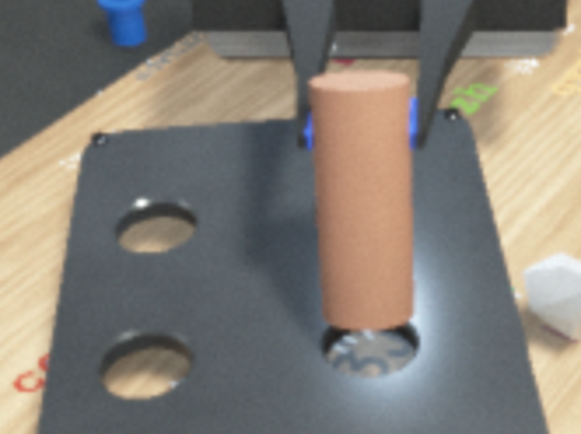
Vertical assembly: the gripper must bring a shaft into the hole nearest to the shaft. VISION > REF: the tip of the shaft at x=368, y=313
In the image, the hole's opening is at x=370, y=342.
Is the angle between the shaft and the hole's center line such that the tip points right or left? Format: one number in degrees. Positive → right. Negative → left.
-1
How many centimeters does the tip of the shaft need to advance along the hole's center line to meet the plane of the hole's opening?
1.06 cm
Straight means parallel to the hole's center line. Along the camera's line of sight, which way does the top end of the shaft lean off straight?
Away from the camera
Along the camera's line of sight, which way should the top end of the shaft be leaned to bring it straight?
Toward the camera
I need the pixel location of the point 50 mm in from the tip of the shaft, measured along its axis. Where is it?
x=361, y=126
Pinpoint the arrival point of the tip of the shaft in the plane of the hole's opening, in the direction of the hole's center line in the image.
x=370, y=342
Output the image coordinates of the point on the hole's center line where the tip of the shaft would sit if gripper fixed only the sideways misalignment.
x=368, y=313
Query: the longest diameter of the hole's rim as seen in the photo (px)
91 px
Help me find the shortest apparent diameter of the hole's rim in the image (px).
61 px
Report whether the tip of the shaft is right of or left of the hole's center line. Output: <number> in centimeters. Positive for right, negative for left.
0.00
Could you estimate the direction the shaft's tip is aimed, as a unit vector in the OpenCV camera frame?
[0.02, 0.91, 0.40]
